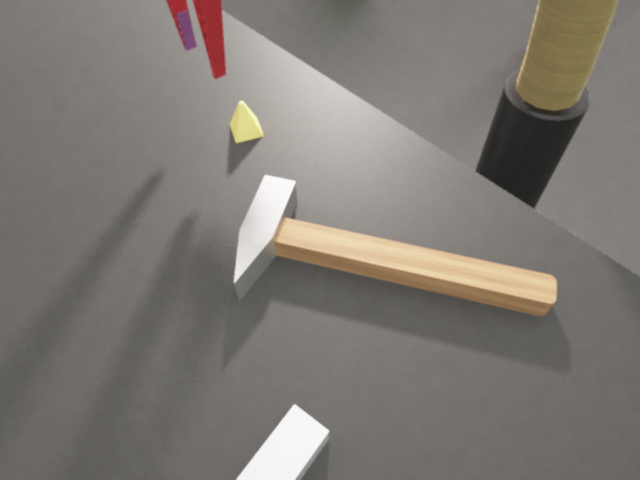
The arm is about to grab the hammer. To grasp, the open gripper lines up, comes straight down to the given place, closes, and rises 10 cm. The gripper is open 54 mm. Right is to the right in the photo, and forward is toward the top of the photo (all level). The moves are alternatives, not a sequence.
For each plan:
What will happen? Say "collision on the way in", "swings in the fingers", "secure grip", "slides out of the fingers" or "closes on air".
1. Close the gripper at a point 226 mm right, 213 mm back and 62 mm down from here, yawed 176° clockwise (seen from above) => collision on the way in
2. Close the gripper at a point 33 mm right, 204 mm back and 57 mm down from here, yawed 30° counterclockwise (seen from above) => collision on the way in
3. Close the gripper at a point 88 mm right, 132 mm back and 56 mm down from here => slides out of the fingers
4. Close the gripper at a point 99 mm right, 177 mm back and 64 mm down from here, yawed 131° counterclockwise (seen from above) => secure grip
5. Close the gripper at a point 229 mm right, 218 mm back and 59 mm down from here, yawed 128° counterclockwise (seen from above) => swings in the fingers
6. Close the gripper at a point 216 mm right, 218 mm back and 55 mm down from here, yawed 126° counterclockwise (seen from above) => swings in the fingers
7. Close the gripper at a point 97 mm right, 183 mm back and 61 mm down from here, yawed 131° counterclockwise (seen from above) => secure grip
